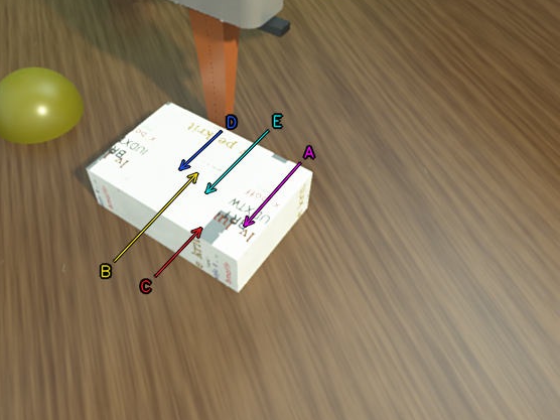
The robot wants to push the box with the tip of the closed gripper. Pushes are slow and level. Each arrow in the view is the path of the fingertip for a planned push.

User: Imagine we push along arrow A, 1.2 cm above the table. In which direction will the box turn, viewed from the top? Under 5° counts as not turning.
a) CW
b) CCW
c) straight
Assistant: a
